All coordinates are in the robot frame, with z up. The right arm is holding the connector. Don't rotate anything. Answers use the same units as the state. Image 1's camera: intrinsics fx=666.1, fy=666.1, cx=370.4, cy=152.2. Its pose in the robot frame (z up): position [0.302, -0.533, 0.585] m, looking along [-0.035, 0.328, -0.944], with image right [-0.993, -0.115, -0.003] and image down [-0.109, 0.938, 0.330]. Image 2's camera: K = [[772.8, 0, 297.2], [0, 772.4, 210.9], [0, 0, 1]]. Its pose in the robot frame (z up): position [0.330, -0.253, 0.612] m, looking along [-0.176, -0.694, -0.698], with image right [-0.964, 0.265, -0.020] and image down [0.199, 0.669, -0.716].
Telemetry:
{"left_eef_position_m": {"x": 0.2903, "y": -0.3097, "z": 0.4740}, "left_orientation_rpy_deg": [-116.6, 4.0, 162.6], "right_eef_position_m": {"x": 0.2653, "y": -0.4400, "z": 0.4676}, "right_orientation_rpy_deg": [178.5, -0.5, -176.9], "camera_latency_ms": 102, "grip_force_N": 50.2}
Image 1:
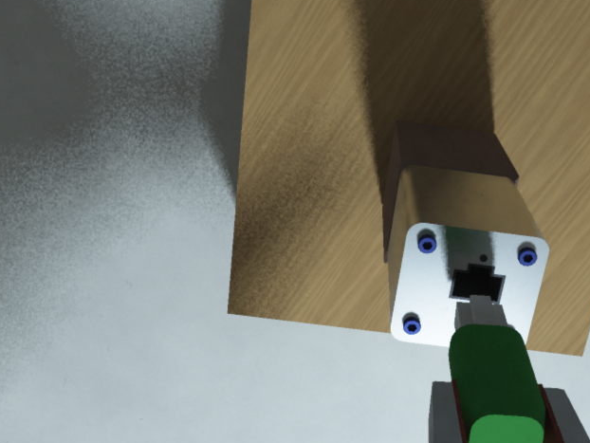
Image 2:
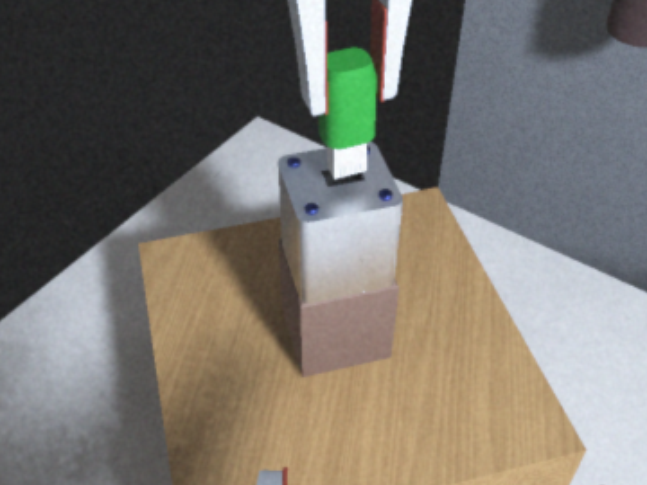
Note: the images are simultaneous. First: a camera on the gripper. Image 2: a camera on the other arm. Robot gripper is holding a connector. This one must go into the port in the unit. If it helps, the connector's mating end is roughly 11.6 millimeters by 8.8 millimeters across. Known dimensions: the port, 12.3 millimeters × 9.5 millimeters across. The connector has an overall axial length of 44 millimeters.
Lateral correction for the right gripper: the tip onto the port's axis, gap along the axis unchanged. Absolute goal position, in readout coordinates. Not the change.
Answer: {"x": 0.2652, "y": -0.4441, "z": 0.4676}
